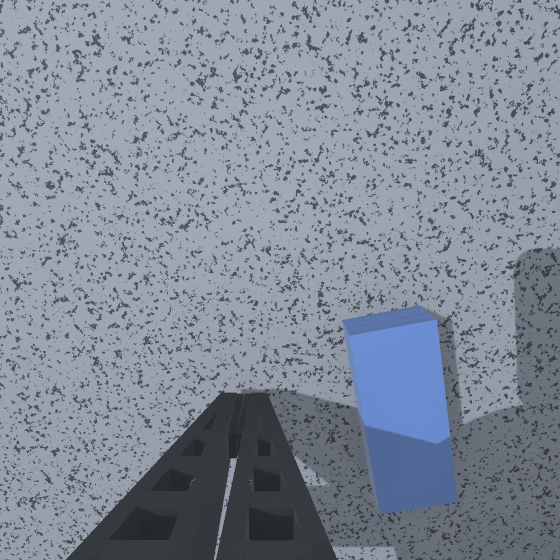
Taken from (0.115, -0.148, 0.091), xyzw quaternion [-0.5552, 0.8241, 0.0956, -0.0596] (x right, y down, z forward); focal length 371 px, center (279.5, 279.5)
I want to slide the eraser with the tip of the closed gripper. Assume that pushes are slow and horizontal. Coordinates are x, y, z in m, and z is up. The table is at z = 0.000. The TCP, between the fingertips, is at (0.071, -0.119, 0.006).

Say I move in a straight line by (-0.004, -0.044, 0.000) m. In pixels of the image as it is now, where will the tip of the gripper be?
(414, 356)

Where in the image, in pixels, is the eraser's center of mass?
(399, 410)

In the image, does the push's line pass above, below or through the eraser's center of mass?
Above it

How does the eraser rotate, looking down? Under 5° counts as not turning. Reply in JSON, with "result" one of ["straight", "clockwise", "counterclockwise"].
{"result": "clockwise"}

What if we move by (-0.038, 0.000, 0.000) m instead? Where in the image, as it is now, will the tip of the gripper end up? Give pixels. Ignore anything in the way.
(298, 518)

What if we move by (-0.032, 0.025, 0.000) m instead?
(205, 528)

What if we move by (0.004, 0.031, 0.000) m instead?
(130, 431)

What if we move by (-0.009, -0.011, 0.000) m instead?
(296, 419)

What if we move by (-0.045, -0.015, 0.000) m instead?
(357, 521)
